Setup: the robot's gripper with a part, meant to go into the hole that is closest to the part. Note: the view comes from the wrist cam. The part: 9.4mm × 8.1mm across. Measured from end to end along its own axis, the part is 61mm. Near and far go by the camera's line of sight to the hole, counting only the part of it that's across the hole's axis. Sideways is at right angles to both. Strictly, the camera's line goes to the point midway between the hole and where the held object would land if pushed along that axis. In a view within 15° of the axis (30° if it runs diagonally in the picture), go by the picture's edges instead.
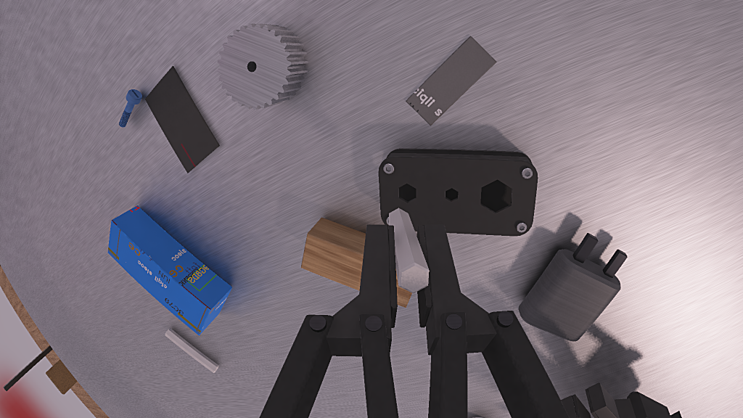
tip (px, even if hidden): (398, 218)
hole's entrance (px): (407, 193)
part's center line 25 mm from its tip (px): (403, 237)
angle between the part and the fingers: 34°
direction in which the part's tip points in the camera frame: [0.00, -0.25, 0.97]
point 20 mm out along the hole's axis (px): (399, 209)
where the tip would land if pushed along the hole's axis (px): (406, 199)
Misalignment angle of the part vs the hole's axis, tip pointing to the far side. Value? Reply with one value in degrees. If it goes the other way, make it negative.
14
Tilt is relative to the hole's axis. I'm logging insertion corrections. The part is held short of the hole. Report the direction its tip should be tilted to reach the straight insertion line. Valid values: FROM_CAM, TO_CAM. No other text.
TO_CAM
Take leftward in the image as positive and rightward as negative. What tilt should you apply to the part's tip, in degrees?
-10°
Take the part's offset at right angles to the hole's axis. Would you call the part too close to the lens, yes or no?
No
